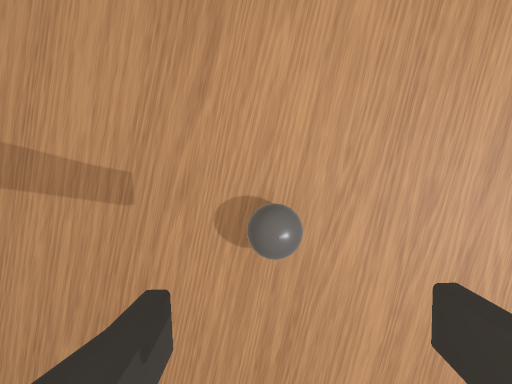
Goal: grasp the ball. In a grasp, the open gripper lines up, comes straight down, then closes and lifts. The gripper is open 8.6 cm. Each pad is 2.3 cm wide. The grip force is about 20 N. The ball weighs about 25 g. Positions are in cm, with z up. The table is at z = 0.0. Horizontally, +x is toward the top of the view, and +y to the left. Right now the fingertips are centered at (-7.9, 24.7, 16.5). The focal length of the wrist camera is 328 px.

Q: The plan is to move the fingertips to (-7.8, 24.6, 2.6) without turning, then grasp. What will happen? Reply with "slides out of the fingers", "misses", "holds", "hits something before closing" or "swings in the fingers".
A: holds

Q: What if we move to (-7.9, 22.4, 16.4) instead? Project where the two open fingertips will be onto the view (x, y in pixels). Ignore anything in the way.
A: (240, 321) and (500, 315)

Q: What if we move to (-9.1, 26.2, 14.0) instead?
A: (152, 318) and (361, 313)
